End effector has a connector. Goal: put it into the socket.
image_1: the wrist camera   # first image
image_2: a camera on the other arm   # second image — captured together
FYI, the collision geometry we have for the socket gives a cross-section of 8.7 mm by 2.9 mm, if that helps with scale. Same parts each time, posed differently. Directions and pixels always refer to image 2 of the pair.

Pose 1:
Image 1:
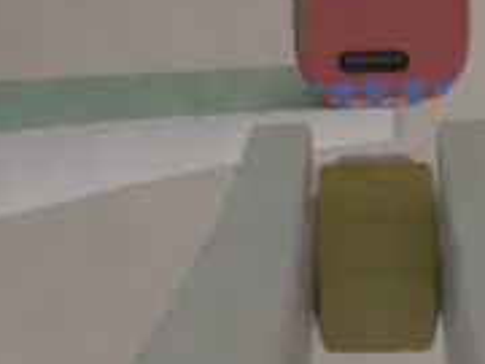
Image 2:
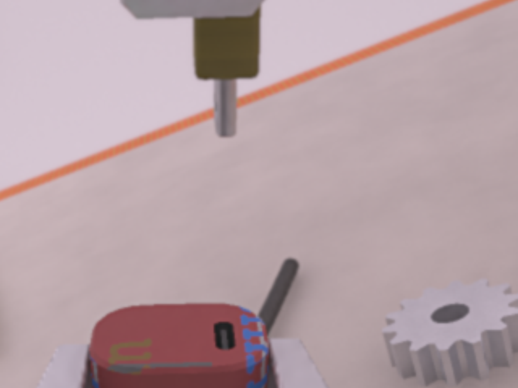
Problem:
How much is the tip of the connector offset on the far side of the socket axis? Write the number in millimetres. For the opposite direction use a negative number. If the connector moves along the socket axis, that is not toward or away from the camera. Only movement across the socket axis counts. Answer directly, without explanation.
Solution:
0.0
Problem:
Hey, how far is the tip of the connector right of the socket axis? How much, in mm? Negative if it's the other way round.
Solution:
0.0
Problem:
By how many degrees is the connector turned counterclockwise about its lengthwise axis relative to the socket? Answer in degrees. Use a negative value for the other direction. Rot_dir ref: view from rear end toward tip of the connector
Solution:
0
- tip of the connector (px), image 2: [225, 129]
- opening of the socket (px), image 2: [224, 335]
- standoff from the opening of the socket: 28.9 mm

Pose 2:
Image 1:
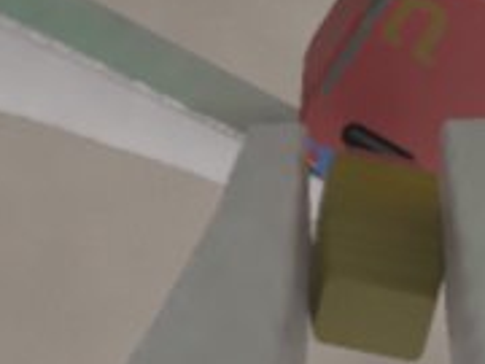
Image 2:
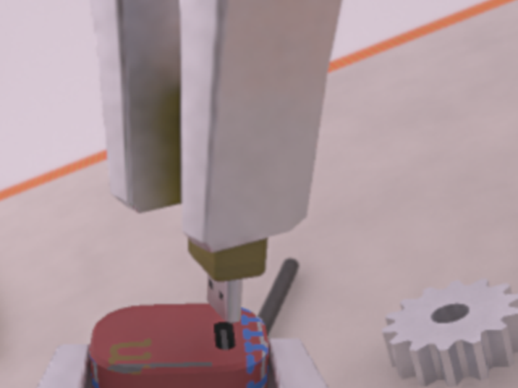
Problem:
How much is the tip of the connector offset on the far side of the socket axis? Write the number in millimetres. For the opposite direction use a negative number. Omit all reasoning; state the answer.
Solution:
0.0
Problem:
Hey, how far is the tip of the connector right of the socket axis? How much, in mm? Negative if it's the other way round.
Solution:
-0.2
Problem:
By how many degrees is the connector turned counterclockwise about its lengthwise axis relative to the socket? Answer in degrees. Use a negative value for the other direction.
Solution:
20
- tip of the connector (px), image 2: [223, 310]
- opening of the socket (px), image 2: [224, 335]
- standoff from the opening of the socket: 3.9 mm

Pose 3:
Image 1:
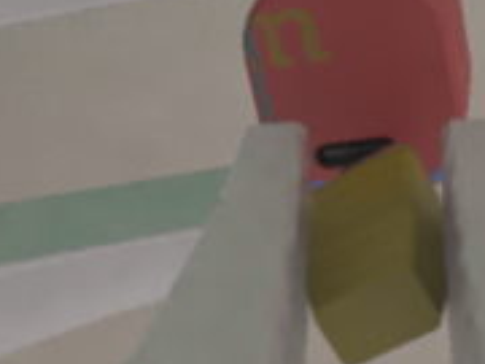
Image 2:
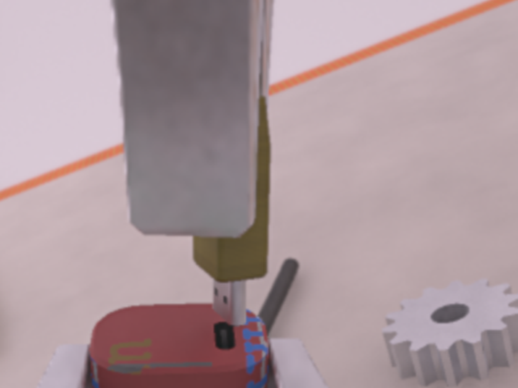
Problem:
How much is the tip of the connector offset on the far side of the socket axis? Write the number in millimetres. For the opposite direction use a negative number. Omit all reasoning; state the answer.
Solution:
2.1
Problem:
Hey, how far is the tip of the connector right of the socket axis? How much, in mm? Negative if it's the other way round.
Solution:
0.6
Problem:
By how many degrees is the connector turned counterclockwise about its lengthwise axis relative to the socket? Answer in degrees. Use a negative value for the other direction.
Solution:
18
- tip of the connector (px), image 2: [229, 317]
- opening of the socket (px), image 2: [224, 335]
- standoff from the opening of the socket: 1.8 mm
